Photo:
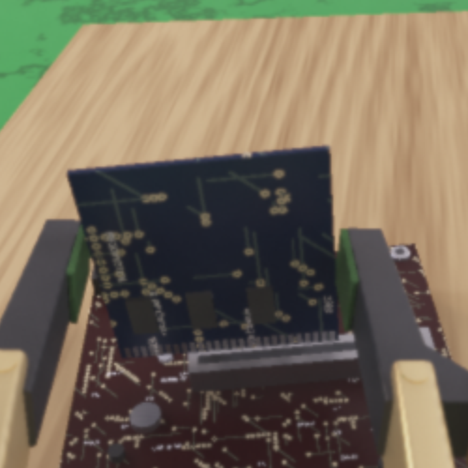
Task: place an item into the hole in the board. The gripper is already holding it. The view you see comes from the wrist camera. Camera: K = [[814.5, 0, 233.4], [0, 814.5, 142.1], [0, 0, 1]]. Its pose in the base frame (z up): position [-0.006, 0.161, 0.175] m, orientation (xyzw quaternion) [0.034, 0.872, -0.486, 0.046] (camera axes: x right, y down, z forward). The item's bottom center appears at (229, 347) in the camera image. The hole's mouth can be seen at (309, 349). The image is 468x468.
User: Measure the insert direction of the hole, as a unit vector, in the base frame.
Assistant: [0.00, 0.00, -1.00]
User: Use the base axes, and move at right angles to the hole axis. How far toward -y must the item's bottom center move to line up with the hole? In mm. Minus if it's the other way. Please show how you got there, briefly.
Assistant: Move to the right ≈ 19.2 mm, along [-1.00, -0.04, 0.00]
Move away from the viewer ≈ -1.5 mm, along [0.04, -1.00, 0.00]
y: 19.2 × -0.04 + -1.5 × -1.0 = 0.7 mm
Final answer: -0.7
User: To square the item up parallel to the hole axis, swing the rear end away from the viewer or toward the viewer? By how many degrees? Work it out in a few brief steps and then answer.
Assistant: Bottom at (229, 347)
50 mm back along its center line: (203, 194)
If it were straight, that would be at (202, 180)
The difference has a component of 13.0 px toward the viewer
At about 2.69 px/mm, that's 13.0 / 2.69 = 4.8 mm
Its rear end leans asin(4.8 / 50) = 6° that way, so its bottom points away from the viewer
Final answer: 6° away
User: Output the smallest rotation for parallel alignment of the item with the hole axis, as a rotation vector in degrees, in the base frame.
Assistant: [6, 0, 0]
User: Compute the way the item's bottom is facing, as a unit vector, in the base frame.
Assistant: [0.00, -0.10, -1.00]
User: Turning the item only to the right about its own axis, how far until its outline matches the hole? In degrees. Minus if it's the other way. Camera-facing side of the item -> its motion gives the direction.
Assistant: 1
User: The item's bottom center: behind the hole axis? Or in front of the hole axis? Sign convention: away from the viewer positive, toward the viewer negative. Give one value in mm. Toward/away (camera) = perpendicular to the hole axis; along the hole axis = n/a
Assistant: 1.5
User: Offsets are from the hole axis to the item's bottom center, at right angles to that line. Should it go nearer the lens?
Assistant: Yes
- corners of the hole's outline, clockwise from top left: (198, 355), (420, 335), (422, 344), (197, 364)
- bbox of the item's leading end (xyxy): [124, 336, 336, 358]
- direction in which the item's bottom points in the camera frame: [0.11, 0.79, 0.60]
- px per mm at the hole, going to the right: 4.1
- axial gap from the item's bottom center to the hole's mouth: 2.5 mm
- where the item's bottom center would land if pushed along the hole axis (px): (230, 354)
